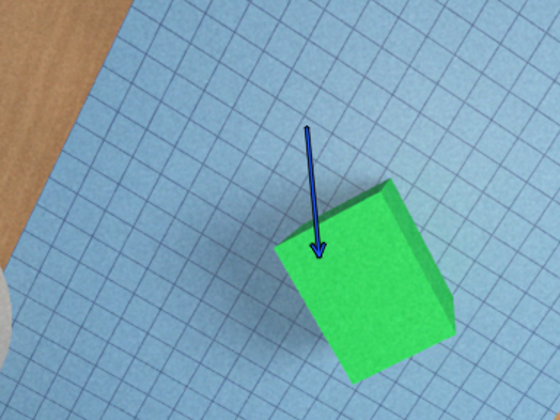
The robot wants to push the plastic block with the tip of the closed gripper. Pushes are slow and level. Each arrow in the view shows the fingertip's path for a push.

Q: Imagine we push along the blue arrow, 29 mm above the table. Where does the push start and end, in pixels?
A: From [306, 127] to [319, 256]

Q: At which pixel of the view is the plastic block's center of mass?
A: [373, 274]

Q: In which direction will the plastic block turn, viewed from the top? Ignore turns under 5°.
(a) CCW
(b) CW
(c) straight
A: a
